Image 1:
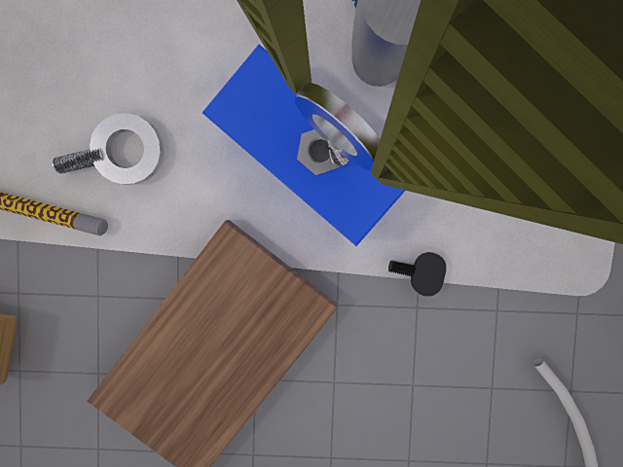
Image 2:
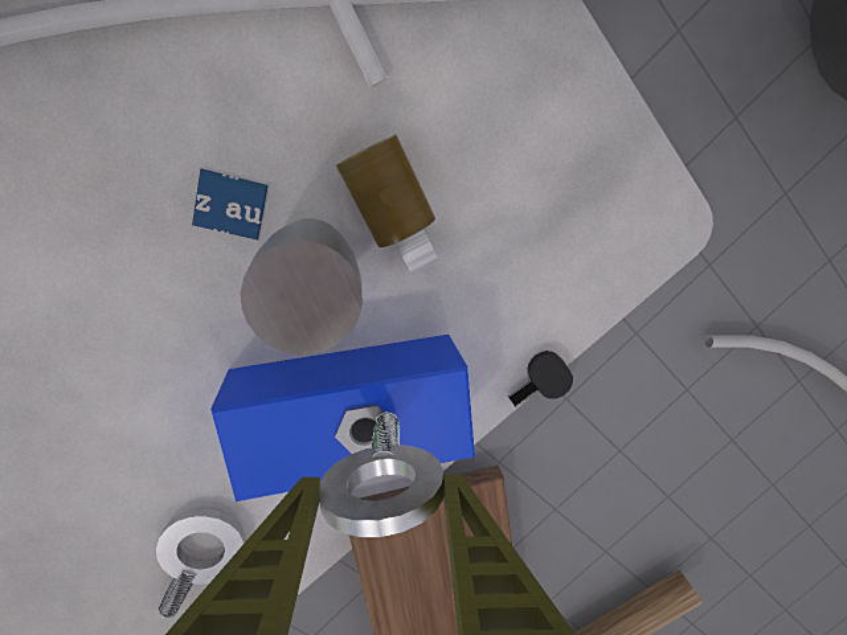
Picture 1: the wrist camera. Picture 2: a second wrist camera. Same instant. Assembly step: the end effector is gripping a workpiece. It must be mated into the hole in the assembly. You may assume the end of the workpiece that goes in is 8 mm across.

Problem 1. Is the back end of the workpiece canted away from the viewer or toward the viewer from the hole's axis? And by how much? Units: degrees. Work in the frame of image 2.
2° toward

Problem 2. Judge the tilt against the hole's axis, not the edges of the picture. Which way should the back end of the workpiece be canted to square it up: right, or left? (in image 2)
It should be canted right.

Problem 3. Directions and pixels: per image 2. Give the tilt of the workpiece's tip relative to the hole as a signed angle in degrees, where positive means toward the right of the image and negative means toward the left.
+7°

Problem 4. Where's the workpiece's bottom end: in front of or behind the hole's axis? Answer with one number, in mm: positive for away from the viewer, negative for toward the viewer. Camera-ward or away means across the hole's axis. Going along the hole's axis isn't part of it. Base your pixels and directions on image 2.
-3.1

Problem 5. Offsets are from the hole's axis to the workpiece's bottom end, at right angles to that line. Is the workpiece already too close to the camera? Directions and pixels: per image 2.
Yes
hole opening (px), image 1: [320, 150]
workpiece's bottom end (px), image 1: [340, 156]
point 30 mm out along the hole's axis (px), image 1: [322, 137]
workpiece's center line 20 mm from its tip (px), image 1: [339, 142]
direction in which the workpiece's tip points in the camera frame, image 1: [0.07, 0.05, 1.00]
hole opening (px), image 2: [365, 431]
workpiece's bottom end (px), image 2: [387, 422]
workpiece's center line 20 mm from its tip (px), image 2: [384, 457]
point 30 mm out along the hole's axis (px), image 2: [371, 490]
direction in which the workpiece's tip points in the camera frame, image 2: [-0.03, -0.29, 0.96]
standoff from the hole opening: 2.0 mm
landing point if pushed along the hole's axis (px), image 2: [386, 419]
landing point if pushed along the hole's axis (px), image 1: [339, 156]

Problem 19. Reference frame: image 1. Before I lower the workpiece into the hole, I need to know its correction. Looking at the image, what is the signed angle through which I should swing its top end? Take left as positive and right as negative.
-4°

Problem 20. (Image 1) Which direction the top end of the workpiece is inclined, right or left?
It is inclined to the left.
